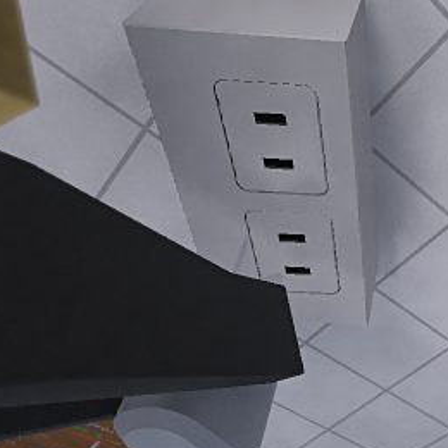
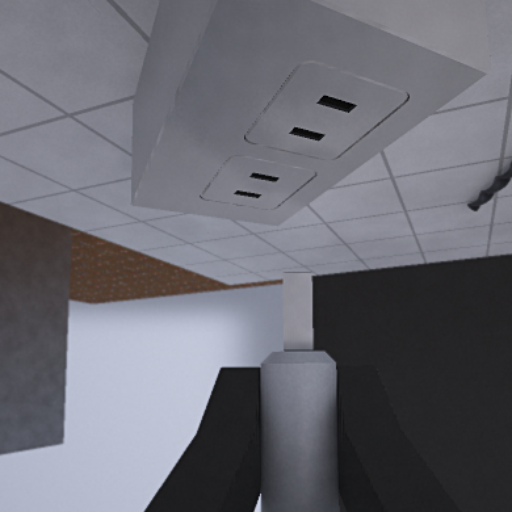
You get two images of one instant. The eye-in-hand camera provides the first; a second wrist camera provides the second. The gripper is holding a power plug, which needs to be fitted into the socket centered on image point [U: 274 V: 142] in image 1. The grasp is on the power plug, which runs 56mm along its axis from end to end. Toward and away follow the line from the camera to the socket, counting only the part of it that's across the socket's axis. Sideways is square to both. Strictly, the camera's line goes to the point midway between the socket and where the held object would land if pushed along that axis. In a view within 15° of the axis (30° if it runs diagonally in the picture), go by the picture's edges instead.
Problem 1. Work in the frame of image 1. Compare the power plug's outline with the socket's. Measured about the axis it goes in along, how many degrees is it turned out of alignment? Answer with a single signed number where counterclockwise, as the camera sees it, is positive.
+27 degrees

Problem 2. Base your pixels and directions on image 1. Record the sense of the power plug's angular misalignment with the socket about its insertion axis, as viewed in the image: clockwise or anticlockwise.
anticlockwise

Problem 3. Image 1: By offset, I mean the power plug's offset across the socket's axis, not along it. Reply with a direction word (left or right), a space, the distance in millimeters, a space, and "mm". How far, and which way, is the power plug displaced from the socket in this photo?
right 6.1 mm

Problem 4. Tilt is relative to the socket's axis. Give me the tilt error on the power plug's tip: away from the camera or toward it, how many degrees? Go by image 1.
Toward the camera, 2°

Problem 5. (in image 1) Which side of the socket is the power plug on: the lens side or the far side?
the far side
